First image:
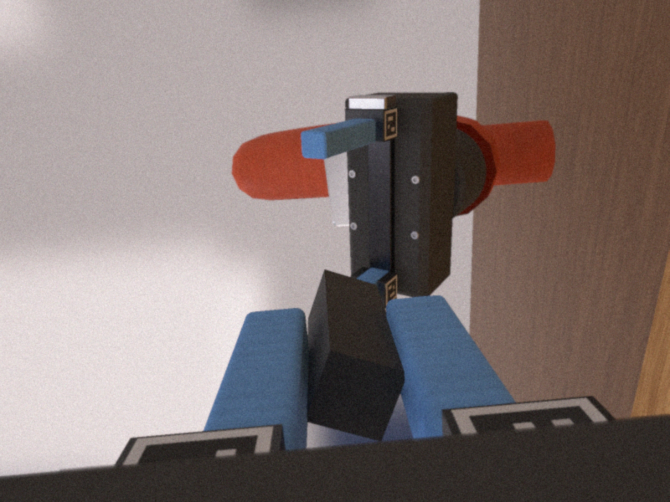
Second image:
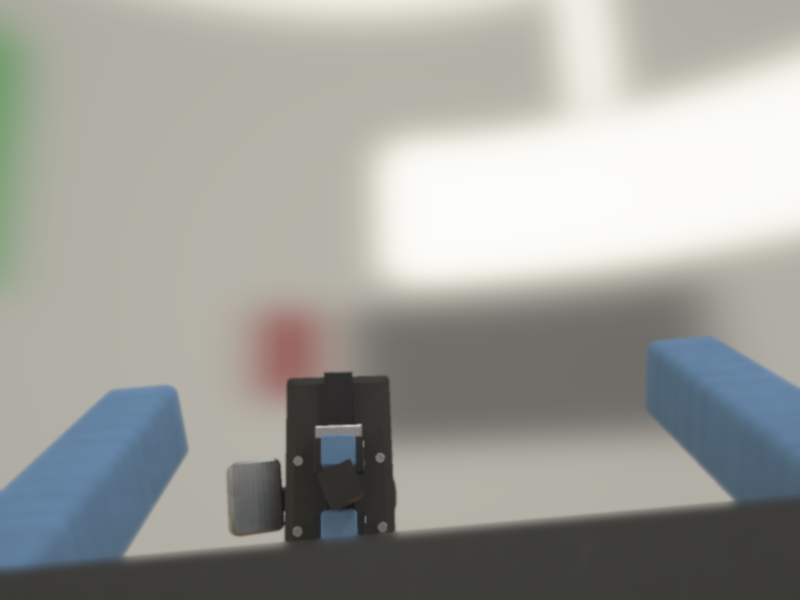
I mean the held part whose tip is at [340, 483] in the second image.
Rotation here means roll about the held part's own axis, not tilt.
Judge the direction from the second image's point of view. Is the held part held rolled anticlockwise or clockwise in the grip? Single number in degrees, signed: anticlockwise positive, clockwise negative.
23
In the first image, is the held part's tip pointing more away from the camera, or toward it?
away
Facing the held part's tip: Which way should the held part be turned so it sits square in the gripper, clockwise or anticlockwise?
clockwise
